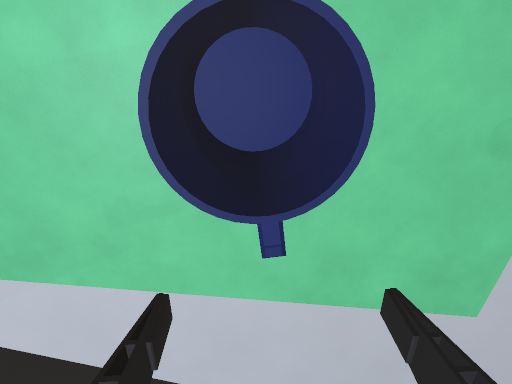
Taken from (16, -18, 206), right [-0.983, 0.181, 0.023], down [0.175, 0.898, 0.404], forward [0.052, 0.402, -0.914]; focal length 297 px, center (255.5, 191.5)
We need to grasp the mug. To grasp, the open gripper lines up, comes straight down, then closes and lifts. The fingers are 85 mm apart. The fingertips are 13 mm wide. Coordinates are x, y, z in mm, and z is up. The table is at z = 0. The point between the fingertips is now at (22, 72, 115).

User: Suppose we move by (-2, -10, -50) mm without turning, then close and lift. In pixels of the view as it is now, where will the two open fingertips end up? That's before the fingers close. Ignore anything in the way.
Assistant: (191, 222) and (348, 219)

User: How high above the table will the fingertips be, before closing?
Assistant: 65 mm

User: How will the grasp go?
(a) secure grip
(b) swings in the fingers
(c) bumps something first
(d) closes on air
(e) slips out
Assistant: a

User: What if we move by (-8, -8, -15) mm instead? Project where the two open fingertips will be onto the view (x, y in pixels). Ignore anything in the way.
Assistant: (191, 263) and (386, 259)

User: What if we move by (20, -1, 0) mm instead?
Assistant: (123, 312) and (333, 307)
